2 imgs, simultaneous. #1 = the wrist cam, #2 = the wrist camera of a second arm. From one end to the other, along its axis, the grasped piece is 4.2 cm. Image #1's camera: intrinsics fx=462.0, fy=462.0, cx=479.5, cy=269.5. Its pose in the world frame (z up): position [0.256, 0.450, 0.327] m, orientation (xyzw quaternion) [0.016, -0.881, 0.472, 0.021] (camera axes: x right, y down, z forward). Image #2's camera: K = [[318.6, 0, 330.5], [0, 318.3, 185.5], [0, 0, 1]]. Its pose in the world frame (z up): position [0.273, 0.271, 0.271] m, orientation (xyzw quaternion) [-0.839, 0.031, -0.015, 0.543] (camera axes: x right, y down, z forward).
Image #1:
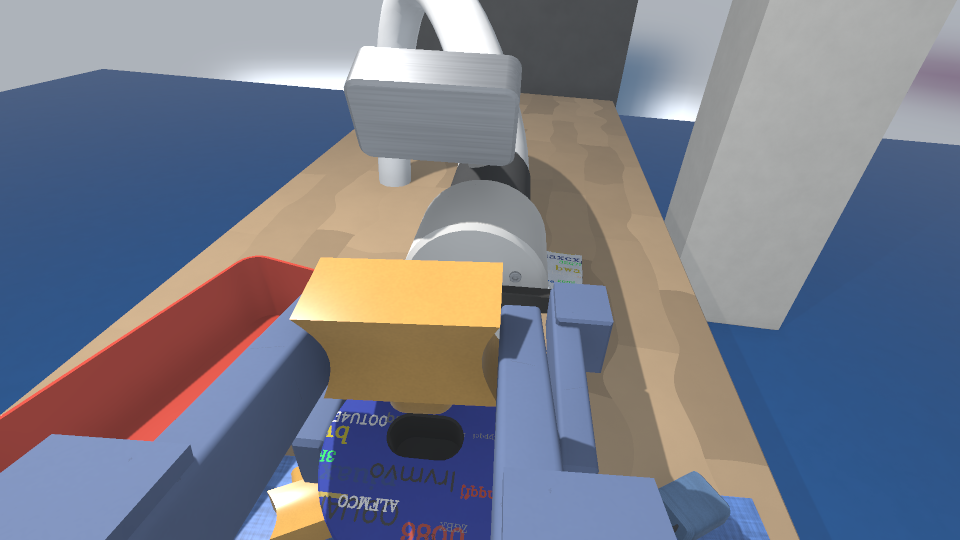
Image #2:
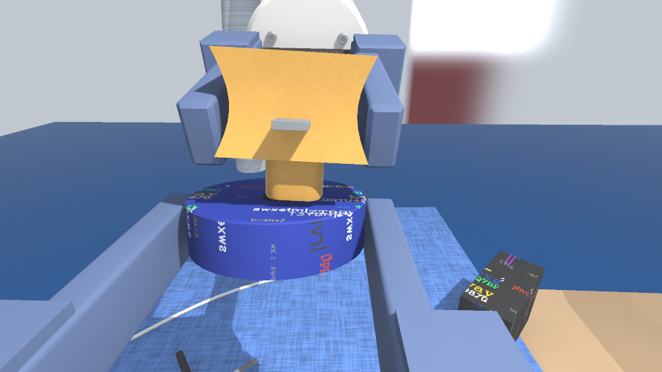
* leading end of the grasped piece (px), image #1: (422, 398)
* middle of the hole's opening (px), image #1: (425, 435)
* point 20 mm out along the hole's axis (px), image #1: (419, 397)
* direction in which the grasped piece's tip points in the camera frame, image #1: [0.02, 0.75, 0.66]
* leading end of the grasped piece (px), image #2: (294, 196)
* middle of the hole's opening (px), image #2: (291, 196)
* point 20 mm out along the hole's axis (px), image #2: (290, 139)
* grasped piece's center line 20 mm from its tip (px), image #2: (295, 133)
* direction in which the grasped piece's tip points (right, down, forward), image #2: [-0.05, 0.96, 0.27]
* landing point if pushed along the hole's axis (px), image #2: (294, 204)
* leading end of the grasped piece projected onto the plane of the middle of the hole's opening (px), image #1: (423, 403)
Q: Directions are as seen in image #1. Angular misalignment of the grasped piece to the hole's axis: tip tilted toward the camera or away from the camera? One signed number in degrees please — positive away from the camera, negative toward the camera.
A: -4
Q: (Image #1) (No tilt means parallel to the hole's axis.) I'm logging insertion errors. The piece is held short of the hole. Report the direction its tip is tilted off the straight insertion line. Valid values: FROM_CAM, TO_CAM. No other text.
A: TO_CAM
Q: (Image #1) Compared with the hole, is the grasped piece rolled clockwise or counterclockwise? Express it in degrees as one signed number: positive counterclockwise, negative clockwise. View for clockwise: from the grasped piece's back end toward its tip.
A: 2
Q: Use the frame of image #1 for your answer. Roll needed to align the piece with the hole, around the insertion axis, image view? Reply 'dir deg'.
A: cw 2
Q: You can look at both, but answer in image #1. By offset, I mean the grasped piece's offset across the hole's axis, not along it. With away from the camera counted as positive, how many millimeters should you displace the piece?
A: -9.5 mm
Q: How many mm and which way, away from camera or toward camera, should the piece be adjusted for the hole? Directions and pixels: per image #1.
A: 9.5 mm toward the camera.
